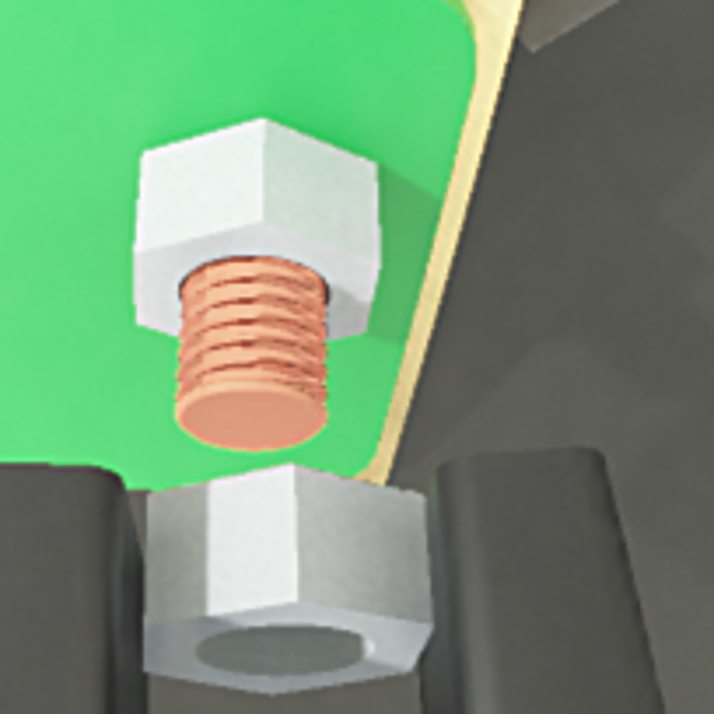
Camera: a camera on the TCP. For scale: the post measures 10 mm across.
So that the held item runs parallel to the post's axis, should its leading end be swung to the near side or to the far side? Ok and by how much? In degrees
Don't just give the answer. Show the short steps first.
Leading end at (280, 522)
10 mm back along its center line: (284, 675)
If it were straight, that would be at (278, 675)
The difference has a component of 0.0 px to the far side
At about 4.8 px/mm, that's 0.0 / 4.8 = 0.0 mm
Its rear end leans asin(0.0 / 10) = 0° that way
Answer: 0°
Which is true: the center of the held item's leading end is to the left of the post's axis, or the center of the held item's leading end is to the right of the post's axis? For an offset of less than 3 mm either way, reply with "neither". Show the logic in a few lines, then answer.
Leading end at (280, 522), post at (251, 421)
Gap along the axis ≈ 7.9 mm
Pushed straight on, it lands at (281, 410)
Its miss has a component of 30.1 px right
Scale that way ≈ 15.82 px/mm
Offset = 30.1 / 15.82 = 1.9 mm
Answer: neither
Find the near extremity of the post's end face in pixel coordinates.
(251, 387)
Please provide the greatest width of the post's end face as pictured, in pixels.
150 px
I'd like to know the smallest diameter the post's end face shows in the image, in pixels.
64 px
